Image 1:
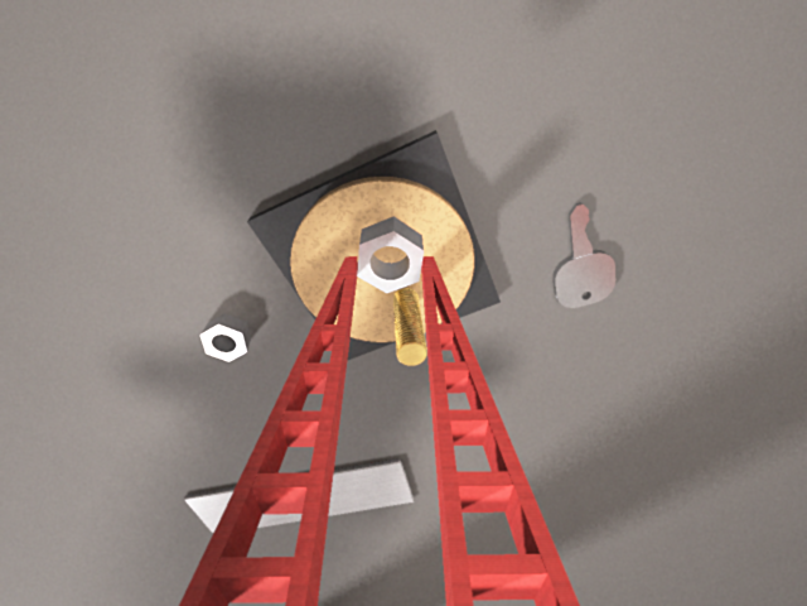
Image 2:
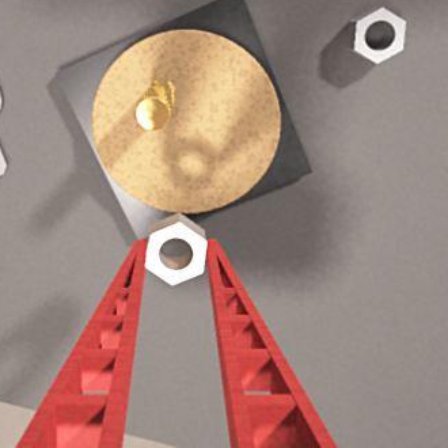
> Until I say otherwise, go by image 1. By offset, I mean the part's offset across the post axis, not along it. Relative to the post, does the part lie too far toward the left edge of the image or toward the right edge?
It lies too far toward the left edge.
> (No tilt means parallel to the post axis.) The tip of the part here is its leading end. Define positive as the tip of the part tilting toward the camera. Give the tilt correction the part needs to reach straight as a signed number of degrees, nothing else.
-4
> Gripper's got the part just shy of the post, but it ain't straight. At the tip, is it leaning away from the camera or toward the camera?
Toward
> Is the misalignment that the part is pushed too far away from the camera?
No
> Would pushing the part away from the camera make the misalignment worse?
No
